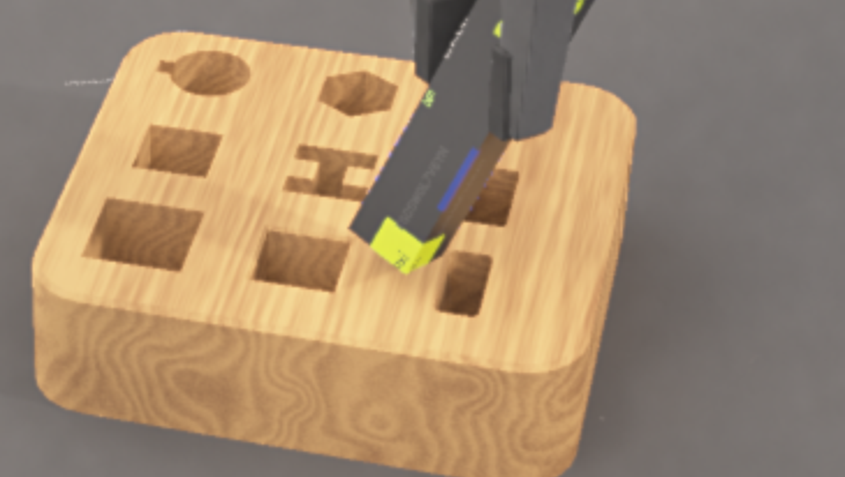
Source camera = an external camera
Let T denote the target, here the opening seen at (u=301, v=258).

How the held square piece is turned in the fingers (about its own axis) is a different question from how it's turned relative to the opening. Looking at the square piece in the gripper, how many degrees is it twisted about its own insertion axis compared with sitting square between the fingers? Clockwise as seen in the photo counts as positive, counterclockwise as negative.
-28°
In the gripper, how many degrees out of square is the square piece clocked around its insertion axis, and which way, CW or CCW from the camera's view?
28° CCW
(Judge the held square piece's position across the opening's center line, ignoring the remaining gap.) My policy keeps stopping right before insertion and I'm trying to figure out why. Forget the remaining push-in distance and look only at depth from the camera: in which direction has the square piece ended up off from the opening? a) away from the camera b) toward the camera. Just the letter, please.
b
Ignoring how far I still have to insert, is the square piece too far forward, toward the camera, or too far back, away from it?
It's too far forward.
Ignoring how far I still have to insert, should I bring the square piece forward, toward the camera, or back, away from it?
I should bring it back.
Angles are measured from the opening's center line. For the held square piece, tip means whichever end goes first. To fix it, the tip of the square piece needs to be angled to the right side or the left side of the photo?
It needs to be angled to the right side.
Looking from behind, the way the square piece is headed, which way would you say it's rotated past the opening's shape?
Clockwise.
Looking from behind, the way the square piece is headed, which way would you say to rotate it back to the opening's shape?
Counterclockwise.
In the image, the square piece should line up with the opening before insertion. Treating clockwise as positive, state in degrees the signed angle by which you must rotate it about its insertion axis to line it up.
-24°
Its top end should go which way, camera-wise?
Toward the camera.
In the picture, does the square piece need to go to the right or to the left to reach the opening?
It needs to go to the left.
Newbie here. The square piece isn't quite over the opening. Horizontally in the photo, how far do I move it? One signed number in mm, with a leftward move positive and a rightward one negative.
+16 mm
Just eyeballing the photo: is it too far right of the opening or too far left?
It's too far right.
